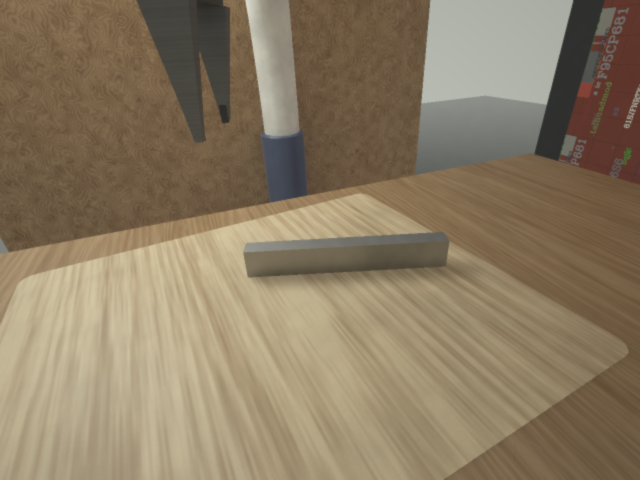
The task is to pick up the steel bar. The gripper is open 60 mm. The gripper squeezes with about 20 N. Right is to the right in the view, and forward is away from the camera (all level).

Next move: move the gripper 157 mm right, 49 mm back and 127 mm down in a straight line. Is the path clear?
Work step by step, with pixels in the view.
Path of the gripper's tip: (214, 131) to (416, 290)
Height above the table: 123 mm to -4 mm
After 159 mm, a finger hits the steel bar at (370, 236).
Answer: No.
